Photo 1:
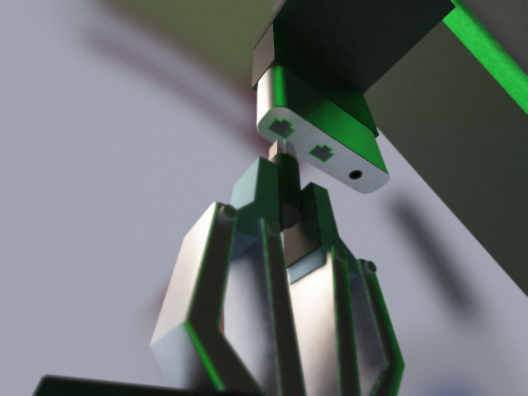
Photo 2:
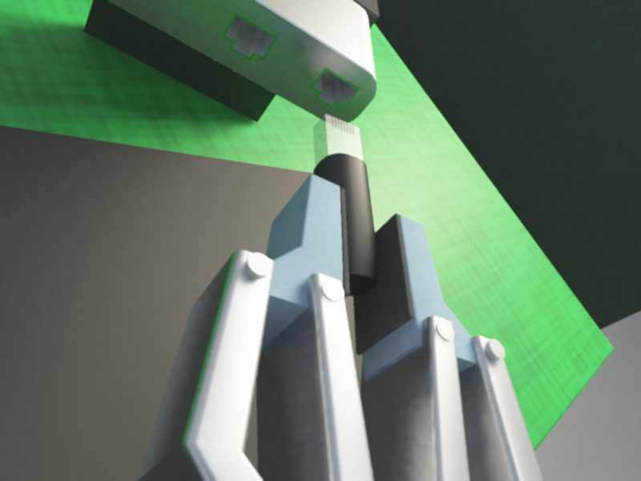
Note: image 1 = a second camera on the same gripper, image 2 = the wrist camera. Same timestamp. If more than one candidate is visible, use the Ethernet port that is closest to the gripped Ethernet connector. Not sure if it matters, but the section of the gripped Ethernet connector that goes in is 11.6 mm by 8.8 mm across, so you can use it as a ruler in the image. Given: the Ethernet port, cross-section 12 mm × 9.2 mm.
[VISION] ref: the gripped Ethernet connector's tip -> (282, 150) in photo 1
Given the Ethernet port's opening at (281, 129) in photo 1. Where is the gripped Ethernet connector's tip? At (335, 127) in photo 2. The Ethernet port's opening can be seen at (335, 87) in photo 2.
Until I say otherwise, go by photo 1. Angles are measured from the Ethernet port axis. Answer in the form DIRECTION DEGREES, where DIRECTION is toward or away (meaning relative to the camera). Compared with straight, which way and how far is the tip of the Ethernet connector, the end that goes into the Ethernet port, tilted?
away 11
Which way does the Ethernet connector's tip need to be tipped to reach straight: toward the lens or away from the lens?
Toward the lens, by 11°.
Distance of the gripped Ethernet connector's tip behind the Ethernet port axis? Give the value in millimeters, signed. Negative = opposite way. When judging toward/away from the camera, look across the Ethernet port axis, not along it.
-1.1
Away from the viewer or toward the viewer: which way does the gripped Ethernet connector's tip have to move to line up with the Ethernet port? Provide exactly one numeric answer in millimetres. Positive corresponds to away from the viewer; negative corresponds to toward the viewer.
1.1
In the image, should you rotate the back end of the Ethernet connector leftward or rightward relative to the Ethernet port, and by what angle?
Rightward, 2°
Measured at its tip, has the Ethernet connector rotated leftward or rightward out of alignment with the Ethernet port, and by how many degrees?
Rightward, 2°
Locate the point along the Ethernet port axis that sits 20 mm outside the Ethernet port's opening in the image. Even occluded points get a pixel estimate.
(282, 153)
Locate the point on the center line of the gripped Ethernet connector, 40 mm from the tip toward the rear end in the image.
(283, 199)
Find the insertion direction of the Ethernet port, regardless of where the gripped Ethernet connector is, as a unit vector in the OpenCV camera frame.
[0.00, -0.76, 0.65]
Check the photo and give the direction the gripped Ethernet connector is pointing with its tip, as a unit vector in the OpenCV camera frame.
[0.05, -0.62, 0.79]
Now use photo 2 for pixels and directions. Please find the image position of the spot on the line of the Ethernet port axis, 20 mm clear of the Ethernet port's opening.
(336, 127)
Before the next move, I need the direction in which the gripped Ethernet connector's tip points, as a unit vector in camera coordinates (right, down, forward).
[-0.05, -0.87, 0.49]
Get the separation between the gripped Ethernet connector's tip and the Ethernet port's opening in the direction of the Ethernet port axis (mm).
18.4 mm
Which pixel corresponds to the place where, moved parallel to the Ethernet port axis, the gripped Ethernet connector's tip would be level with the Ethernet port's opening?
(334, 91)
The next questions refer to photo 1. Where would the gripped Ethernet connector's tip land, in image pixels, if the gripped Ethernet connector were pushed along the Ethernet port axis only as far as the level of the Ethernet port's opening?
(281, 127)
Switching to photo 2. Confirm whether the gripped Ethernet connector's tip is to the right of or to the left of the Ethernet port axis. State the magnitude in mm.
Left, 0.2 mm
